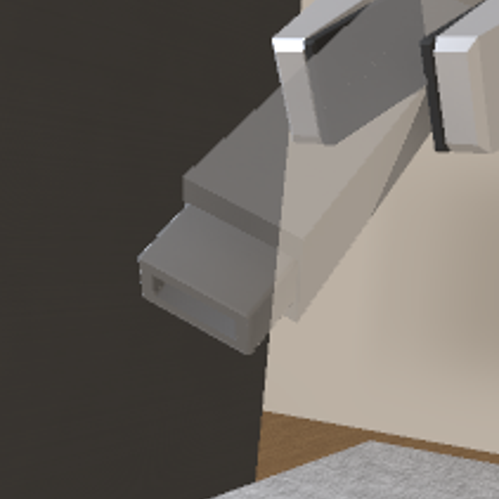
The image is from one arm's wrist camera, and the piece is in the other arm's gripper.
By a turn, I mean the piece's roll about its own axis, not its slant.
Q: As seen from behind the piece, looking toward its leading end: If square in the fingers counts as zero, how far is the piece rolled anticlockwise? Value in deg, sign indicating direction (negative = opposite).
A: 26

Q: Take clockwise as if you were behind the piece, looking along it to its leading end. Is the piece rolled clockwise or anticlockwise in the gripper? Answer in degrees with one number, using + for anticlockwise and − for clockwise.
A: 26

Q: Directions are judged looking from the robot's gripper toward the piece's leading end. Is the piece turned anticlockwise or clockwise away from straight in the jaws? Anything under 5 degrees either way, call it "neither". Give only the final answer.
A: anticlockwise

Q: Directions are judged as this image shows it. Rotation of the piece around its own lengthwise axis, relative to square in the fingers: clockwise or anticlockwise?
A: clockwise
